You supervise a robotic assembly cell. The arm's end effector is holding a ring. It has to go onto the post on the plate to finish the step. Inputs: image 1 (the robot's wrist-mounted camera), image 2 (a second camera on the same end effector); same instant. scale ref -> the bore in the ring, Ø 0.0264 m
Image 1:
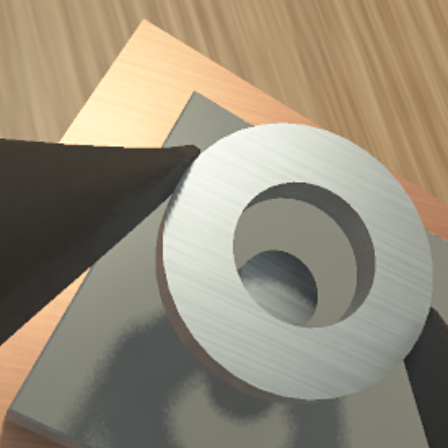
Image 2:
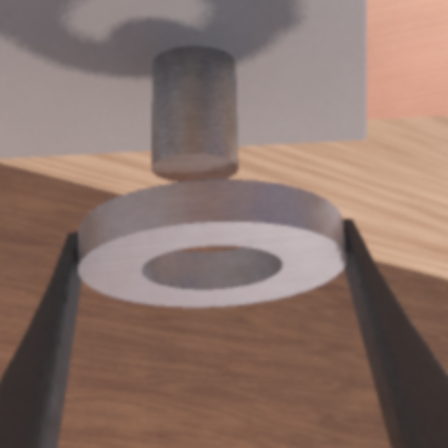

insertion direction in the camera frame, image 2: [0.01, -0.91, 0.41]
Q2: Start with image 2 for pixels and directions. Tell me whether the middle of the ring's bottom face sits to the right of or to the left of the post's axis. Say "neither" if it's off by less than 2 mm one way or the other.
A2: right
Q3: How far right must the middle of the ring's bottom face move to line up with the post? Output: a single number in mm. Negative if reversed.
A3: -2.8
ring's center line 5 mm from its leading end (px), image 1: (301, 257)
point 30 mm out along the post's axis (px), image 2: (195, 324)
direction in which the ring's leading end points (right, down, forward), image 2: [-0.03, -0.88, 0.47]
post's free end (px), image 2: (194, 169)
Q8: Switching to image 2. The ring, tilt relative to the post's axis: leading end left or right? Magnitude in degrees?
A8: left, 2 degrees
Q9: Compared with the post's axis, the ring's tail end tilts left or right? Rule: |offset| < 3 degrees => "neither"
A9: neither
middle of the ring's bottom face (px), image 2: (209, 229)
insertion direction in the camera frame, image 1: [-0.39, 0.34, 0.85]
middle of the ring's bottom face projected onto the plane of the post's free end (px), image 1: (266, 283)
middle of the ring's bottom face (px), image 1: (291, 265)
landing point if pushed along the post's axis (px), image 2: (209, 168)
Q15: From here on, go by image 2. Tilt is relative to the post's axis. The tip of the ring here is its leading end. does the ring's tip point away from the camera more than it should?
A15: yes
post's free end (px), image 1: (279, 290)
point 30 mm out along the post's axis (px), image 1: (350, 240)
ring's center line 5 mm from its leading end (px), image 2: (211, 254)
